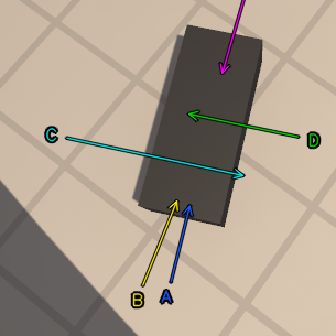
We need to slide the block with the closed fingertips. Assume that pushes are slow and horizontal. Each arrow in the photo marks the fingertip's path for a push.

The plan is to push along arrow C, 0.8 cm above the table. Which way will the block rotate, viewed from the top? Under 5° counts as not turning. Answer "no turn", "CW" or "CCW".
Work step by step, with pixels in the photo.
The push goes from (66, 137) to (242, 175).
In the photo, it goes mostly right.
The center of mass is at (205, 126).
The push's line passes below the center of mass.
Pushing right, below the center of mass, turns it counterclockwise.
Answer: CCW
